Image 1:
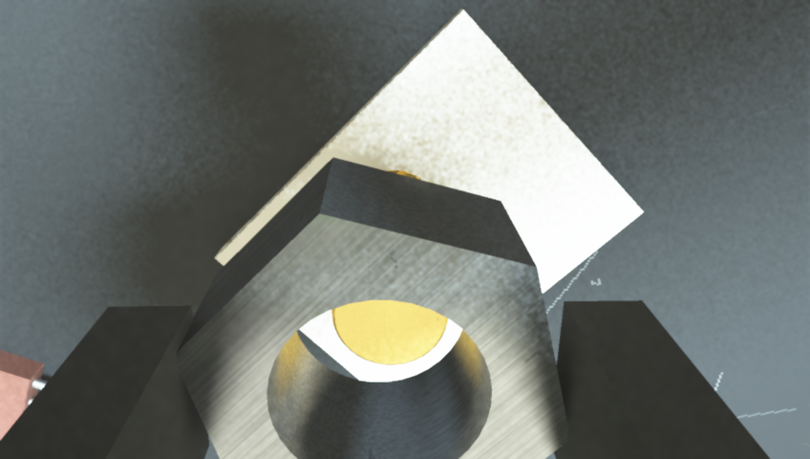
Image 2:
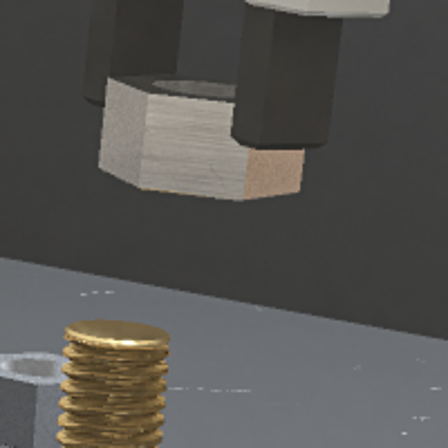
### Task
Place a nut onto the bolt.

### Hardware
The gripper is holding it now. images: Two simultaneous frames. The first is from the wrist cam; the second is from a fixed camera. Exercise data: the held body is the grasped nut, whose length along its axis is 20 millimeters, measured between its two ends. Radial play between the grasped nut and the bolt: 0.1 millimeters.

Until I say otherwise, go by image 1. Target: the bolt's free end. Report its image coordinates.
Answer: (390, 317)
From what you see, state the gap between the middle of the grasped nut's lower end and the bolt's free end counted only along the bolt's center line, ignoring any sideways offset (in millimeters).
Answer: 32.1 mm
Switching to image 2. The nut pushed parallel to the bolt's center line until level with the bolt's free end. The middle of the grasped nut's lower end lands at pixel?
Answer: (185, 323)
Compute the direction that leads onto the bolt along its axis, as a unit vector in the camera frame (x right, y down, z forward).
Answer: [-0.07, 0.98, 0.17]
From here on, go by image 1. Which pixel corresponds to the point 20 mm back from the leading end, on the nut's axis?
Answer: (380, 397)
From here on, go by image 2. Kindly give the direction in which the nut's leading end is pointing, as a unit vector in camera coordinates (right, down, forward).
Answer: [-0.09, 0.97, 0.21]
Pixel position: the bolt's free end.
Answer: (118, 330)
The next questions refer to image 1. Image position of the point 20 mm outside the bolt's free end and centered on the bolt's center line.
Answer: (387, 377)
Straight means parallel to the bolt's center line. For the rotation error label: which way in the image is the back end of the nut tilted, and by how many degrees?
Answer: Right, 2°
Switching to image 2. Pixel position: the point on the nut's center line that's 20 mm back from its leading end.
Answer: (208, 90)
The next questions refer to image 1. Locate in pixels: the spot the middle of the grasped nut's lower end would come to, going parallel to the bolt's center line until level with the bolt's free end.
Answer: (386, 223)
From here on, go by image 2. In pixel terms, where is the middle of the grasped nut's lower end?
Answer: (198, 180)
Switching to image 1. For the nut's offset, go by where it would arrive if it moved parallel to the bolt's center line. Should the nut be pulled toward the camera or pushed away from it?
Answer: pushed
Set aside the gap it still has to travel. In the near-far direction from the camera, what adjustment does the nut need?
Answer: Move it farther from the camera.
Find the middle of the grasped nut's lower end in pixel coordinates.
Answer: (379, 307)
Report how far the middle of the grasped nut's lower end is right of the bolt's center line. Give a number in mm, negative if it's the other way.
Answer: -1.8
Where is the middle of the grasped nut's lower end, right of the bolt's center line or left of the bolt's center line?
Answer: Left
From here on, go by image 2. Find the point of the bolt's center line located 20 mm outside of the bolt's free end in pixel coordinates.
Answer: (125, 239)
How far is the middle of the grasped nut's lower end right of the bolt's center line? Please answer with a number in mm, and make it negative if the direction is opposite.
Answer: 14.7
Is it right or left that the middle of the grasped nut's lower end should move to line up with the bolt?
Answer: Left
